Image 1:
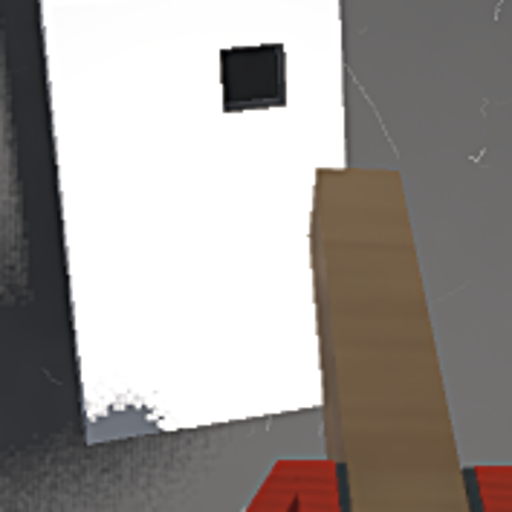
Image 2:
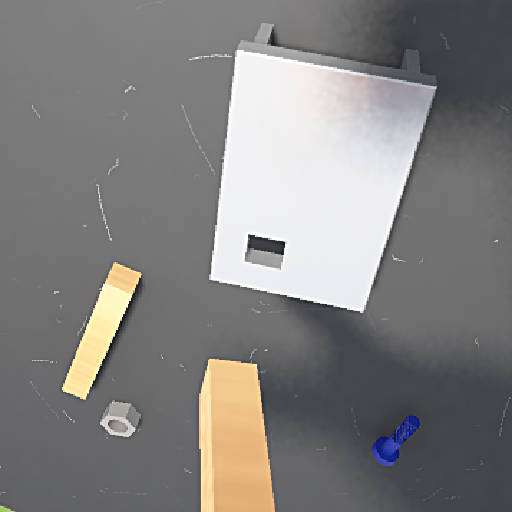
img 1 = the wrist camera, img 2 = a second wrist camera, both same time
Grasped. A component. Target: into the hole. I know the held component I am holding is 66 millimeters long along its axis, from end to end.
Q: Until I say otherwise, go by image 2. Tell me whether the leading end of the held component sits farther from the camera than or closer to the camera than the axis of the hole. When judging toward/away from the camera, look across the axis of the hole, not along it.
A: closer

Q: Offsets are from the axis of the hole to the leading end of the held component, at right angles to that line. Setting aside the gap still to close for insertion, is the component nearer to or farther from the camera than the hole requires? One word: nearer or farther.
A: nearer

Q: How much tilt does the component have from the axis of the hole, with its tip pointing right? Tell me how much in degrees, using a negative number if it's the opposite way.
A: -12.0

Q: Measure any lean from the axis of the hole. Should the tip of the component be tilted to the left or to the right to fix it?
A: The tip should be tilted to the right.

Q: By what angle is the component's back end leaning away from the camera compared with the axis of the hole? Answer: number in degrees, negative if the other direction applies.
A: -13.9

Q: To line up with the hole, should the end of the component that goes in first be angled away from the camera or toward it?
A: toward

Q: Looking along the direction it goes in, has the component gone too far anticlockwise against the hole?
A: No
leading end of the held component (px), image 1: (352,203)
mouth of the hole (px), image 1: (253,78)
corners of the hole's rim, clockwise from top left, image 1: (218,48), (285,41), (288,106), (222,114)
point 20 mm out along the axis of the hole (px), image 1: (288,115)
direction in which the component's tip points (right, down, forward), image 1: [-0.05, -0.52, 0.85]
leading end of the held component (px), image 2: (228,380)
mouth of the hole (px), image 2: (264,252)
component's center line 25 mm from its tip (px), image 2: (234,485)
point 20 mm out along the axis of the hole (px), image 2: (251,309)
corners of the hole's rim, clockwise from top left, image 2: (248,234), (286,241), (280,269), (244,261)
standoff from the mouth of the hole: 43.2 mm
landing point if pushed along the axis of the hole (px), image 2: (262,239)
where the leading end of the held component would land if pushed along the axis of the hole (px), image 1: (263,104)
